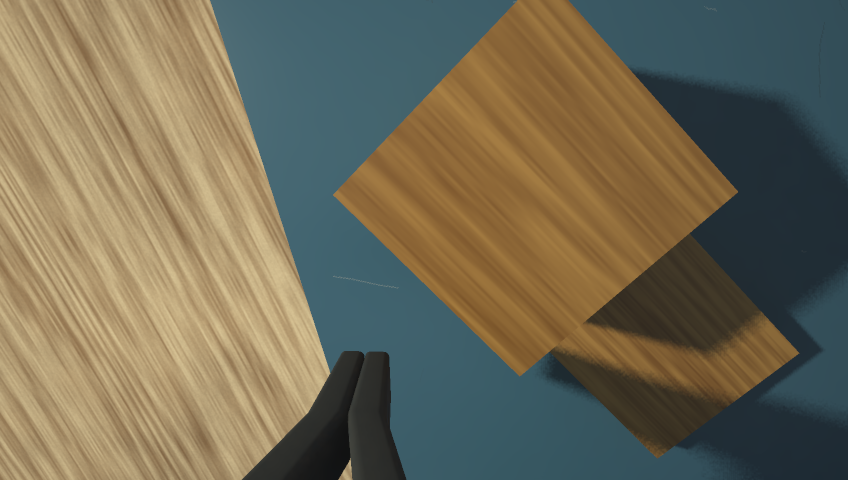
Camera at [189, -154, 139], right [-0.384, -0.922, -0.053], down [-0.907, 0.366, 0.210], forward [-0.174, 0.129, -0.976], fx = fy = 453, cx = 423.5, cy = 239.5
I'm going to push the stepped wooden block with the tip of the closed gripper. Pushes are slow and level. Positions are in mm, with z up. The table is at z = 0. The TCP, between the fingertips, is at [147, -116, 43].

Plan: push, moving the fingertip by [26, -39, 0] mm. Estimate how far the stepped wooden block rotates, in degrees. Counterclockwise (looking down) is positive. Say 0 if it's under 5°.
-18

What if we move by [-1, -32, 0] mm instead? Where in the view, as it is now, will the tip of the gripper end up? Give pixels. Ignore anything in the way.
[498, 333]

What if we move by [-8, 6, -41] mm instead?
[381, 340]

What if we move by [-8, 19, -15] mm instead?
[325, 397]
